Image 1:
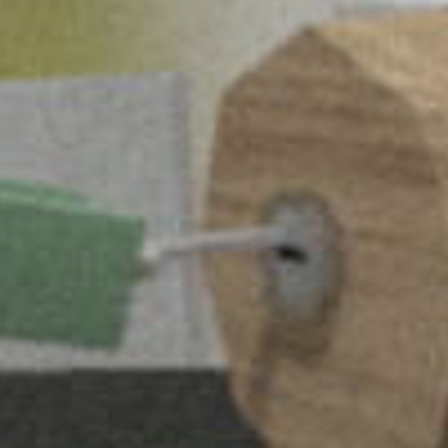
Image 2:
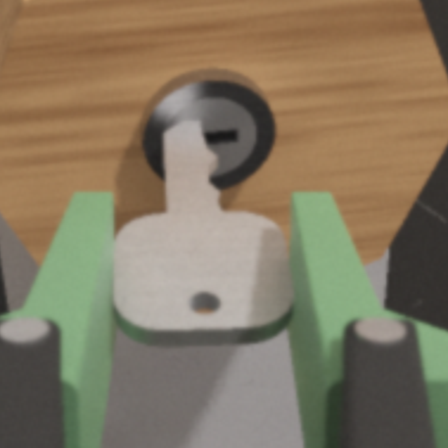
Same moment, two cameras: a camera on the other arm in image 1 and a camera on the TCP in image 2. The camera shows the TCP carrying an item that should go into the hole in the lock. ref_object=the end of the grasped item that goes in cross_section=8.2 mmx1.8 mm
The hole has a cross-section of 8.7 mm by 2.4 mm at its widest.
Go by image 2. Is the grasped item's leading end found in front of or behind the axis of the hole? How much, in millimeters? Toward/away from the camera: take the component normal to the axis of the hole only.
In front, 3 mm

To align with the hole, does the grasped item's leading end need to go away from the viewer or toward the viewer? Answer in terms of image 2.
Away

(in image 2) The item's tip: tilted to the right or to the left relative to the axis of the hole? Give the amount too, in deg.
Right, 6 deg

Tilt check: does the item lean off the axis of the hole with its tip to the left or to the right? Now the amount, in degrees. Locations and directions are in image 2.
Right, 6 deg

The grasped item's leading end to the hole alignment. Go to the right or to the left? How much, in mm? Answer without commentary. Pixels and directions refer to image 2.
Right, 2 mm

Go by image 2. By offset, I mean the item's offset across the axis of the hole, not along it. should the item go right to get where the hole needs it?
yes
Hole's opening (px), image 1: (291, 254)
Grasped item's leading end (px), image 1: (279, 235)
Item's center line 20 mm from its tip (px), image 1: (161, 252)
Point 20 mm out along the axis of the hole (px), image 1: (179, 273)
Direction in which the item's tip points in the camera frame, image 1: [0.94, -0.16, 0.30]
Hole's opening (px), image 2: (209, 138)
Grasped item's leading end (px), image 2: (191, 126)
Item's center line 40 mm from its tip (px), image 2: (204, 311)
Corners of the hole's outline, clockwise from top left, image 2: (180, 134), (238, 128), (238, 141), (181, 147)
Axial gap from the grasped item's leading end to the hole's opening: 0 mm
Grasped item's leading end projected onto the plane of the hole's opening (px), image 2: (191, 125)
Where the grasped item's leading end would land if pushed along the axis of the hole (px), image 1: (281, 234)

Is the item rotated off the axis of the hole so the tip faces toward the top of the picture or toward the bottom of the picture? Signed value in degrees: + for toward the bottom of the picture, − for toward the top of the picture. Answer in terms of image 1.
1
